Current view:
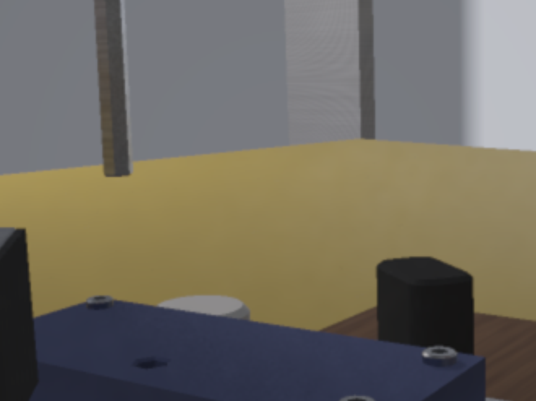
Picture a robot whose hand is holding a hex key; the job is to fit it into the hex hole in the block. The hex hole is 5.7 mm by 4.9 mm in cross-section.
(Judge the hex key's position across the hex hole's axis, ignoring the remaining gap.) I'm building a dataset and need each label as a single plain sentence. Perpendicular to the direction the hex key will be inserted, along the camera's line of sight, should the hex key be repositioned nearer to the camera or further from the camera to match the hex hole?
It should be repositioned further from the camera.
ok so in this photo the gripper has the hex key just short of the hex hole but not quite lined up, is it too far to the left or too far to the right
too far to the left
